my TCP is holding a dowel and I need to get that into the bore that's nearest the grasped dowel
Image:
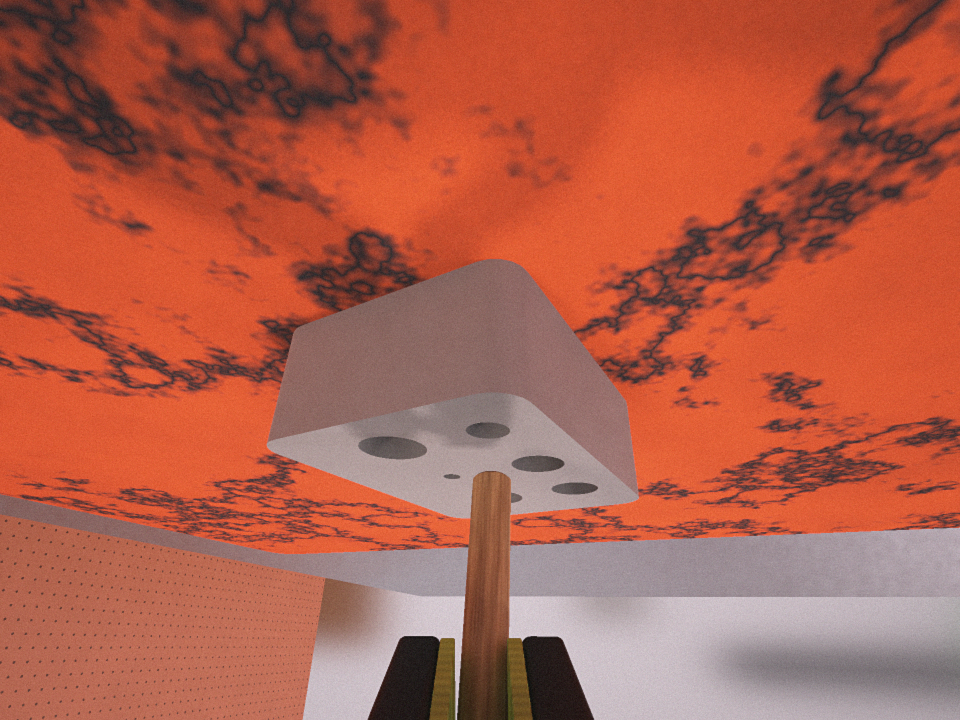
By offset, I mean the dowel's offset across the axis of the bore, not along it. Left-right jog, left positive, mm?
0.8 mm

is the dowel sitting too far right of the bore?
yes

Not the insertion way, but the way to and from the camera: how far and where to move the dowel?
2.9 mm closer to the camera

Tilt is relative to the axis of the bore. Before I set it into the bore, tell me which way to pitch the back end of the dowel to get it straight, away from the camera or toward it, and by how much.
Away from the camera by 11°

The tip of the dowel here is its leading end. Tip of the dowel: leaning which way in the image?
Right

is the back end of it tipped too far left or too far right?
left

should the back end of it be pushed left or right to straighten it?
right
